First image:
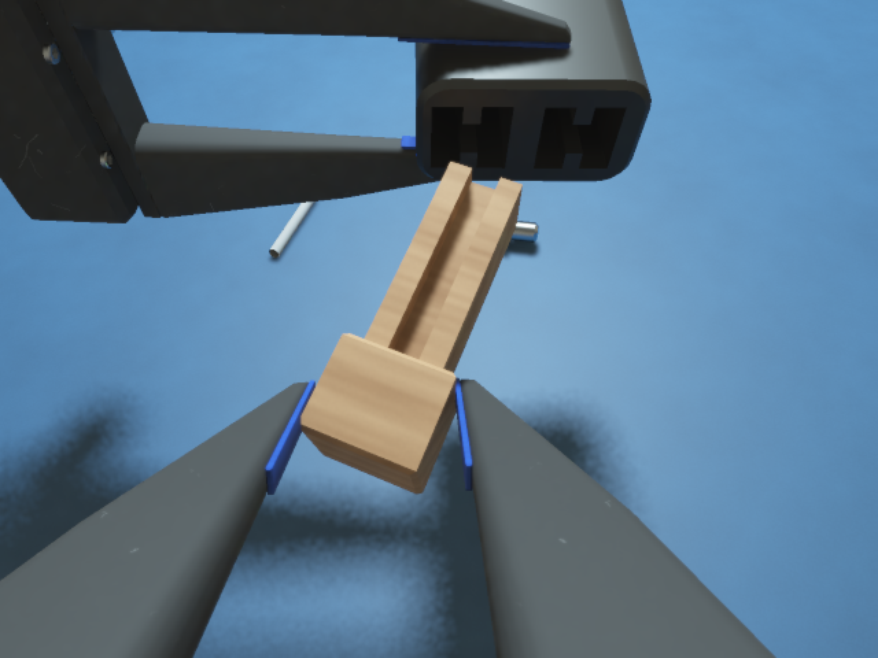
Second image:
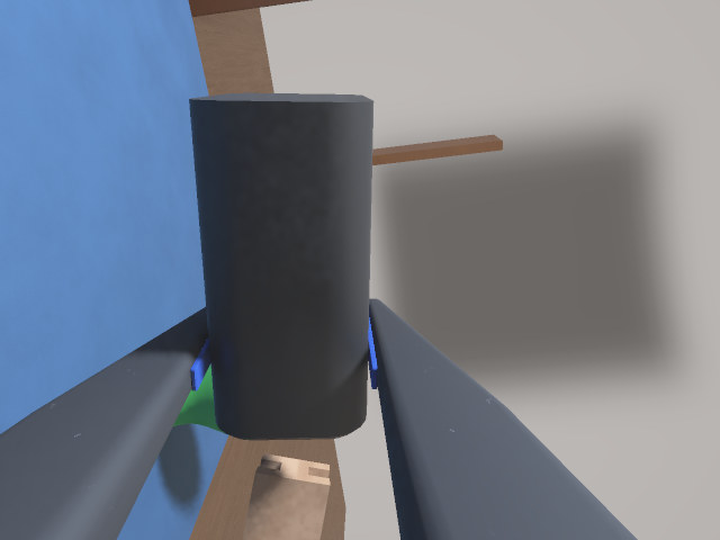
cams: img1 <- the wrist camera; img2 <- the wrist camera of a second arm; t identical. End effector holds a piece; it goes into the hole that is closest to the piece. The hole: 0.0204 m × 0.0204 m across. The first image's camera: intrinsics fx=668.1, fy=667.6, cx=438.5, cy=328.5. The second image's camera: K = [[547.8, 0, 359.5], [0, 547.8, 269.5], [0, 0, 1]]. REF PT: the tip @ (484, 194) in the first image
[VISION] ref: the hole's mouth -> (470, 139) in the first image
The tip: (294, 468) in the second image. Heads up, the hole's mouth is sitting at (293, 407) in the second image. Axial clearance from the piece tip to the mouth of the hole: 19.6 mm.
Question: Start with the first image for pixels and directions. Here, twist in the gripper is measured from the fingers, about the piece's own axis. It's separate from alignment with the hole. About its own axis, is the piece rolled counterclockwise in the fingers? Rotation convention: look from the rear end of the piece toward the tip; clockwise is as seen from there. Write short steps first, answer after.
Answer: Across its tip, its midline runs from (451, 183) to (519, 206)
Square in the fingers, that would run from (451, 182) to (519, 206)
So it's rolled about 2° counterclockwise
Answer: yes
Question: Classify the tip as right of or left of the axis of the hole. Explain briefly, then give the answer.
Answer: Tip at (484, 194), hole at (470, 139)
Gap along the axis ≈ 19.6 mm
Pushed straight in, it lands at (480, 139)
Its miss has a component of 10.1 px right
Scale that way ≈ 3.85 px/mm
Offset = 10.1 / 3.85 = 2.6 mm
Answer: right
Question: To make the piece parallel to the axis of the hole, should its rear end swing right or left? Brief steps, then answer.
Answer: Tip at (484, 194)
50 mm back along its center line: (403, 374)
If it were straight, that would be at (499, 373)
The difference has a component of 98.5 px left
At about 4.71 px/mm, that's 98.5 / 4.71 = 20.9 mm
Its rear end leans asin(20.9 / 50) = 25° that way, so its tip points right
Answer: right
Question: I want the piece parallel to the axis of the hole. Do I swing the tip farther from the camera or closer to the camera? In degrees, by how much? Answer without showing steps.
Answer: 8° farther
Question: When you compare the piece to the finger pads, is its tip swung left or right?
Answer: right
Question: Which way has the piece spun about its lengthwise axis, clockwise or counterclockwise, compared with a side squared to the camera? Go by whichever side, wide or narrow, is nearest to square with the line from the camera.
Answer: counterclockwise
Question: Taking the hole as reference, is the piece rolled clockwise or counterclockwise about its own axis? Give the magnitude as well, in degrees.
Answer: 1° counterclockwise
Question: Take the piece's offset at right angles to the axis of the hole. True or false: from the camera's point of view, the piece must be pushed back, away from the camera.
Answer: False
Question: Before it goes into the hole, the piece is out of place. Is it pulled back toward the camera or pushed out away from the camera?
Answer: Pushed out
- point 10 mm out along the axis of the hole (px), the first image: (472, 166)
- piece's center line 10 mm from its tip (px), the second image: (287, 508)
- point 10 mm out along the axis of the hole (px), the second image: (294, 443)
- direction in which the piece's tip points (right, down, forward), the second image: [0.18, -0.98, 0.09]
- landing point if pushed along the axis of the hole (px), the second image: (292, 401)
